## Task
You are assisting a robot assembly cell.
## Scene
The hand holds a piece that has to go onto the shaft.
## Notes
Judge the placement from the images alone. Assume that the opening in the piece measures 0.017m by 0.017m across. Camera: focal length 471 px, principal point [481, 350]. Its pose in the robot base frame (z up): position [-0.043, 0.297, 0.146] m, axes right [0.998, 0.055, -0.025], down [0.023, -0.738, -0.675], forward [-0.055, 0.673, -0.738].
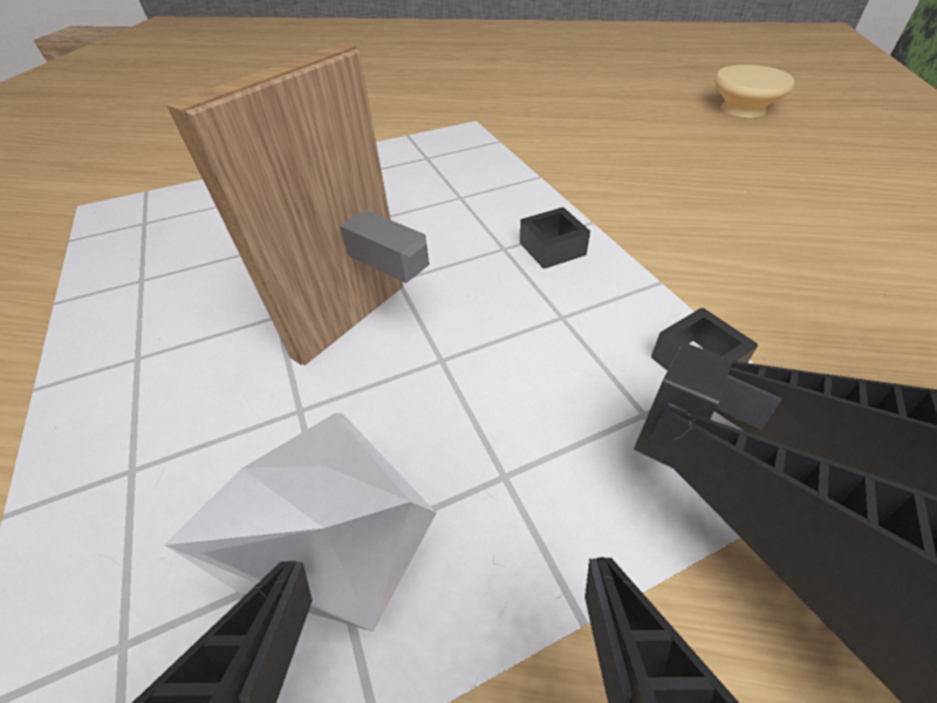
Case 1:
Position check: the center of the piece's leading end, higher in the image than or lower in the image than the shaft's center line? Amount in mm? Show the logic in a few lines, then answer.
Leading end at [658, 394], shaft at [420, 260]
Gap along the axis ≈ 89.7 mm
Pushed straight on, it lands at [422, 283]
Its miss has a component of 19.8 px toward the bottom of the picture
Scale that way ≈ 2.79 px/mm
Offset = 19.8 / 2.79 = 7.1 mm
Answer: 7.1 mm lower
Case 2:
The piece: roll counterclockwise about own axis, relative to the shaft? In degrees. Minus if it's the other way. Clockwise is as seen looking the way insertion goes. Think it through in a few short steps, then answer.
Across its leading end, its midline runs from [644, 427] to [674, 358]
Matched to the shaft, that would run from [648, 419] to [670, 365]
So it's rolled about 17° clockwise
Answer: -17
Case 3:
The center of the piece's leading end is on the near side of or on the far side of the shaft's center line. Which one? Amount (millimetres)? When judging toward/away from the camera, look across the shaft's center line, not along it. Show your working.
Leading end at [658, 394], shaft at [420, 260]
Gap along the axis ≈ 89.7 mm
Pushed straight on, it lands at [422, 283]
Its miss has a component of 11.1 px to the far side
Scale that way ≈ 1.61 px/mm
Offset = 11.1 / 1.61 = 6.9 mm
Answer: 6.9 mm to the far side
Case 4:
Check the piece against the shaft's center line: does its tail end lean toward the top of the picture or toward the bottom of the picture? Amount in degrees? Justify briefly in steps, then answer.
Leading end at [658, 394]
10 mm back along its center line: [693, 409]
If it were straight, that would be at [692, 410]
The difference has a component of 1.3 px toward the top of the picture
At about 3.57 px/mm, that's 1.3 / 3.57 = 0.4 mm
Its tail end leans asin(0.4 / 10) = 2° that way, so its leading end points toward the bottom of the picture
Answer: 2° up
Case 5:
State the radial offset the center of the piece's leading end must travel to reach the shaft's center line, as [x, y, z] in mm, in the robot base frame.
[0.3, 0.5, 9.9]
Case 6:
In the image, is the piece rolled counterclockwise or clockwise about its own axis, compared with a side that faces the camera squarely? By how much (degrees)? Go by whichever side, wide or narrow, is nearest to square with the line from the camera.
32° counterclockwise
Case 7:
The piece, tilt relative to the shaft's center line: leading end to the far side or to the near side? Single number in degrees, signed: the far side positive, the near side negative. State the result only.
-1
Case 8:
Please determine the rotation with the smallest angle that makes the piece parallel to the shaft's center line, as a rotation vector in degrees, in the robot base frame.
[0, 0, -3]
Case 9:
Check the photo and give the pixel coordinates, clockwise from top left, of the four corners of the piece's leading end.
[683, 339], [655, 406], [632, 451], [662, 378]
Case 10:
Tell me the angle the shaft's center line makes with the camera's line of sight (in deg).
55
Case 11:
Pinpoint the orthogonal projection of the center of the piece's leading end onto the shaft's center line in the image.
[668, 371]
